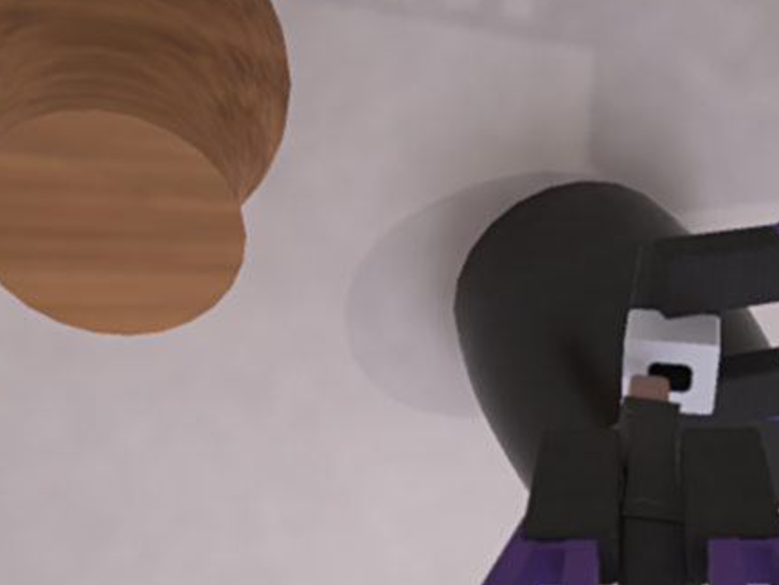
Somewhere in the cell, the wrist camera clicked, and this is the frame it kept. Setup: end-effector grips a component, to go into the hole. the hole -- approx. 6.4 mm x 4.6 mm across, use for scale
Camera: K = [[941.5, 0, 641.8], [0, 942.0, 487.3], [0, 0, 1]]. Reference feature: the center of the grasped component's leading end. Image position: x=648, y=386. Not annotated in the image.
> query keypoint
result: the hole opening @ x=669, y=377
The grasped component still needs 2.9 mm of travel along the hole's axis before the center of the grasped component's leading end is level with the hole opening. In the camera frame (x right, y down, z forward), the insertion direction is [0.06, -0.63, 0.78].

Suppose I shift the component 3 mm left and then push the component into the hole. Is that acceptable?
No. That move goes the wrong way. Tilt the component's tail end 4.0 deg left, pivoting on its leading end. Turn it 7.4 deg counterclockwise, as seen from its tail end. Shift the component 3 mm right. Then push it straight in.
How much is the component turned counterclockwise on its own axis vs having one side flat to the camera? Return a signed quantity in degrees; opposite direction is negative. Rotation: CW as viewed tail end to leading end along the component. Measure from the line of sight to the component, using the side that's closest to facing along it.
-11.2
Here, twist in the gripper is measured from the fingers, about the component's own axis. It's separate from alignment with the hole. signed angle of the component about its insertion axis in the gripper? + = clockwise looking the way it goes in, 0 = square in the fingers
+10.7°
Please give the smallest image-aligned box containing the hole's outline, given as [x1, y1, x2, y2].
[647, 362, 692, 392]
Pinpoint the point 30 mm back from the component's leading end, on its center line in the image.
x=650, y=522
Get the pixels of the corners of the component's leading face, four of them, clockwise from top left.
x=631, y=372, x=669, y=378, x=664, y=399, x=627, y=394
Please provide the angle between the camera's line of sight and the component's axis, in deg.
32.9 deg
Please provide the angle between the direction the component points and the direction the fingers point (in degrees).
9.4 deg
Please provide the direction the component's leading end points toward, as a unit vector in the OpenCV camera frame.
[0.00, -0.63, 0.78]
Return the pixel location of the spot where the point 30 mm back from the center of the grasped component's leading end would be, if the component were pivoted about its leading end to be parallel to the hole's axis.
x=633, y=520
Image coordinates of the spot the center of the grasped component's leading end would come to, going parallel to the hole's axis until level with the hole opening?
x=649, y=375
